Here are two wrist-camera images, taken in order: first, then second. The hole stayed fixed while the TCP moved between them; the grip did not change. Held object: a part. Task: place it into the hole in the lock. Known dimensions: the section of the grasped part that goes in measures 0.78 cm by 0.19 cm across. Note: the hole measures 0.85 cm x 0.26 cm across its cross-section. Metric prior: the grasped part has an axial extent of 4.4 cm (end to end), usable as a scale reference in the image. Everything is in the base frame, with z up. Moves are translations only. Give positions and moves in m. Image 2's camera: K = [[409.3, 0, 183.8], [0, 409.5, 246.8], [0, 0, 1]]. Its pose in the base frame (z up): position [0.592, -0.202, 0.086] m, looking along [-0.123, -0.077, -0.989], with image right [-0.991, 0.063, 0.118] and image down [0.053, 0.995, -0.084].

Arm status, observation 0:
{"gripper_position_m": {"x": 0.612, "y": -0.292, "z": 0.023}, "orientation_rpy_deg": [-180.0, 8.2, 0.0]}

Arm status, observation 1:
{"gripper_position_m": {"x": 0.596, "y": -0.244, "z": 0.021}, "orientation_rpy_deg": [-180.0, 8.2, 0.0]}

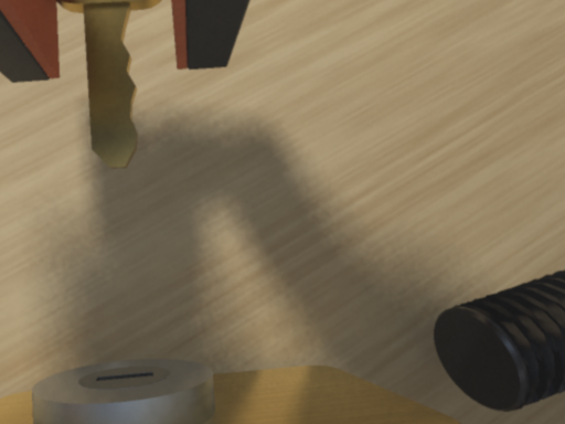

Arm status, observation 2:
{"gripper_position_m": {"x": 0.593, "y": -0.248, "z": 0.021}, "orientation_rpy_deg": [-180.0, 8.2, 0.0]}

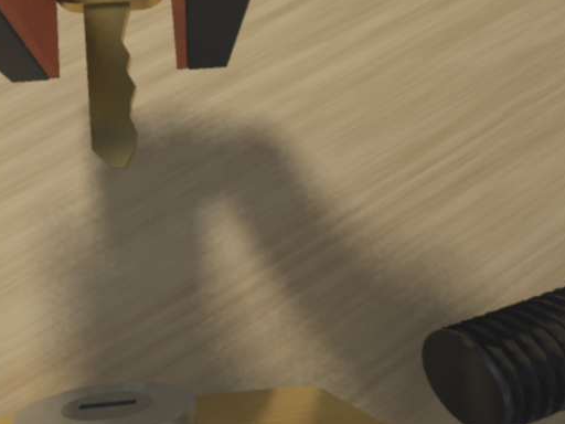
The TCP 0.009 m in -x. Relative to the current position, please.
{"x": -0.009, "y": 0.000, "z": 0.000}
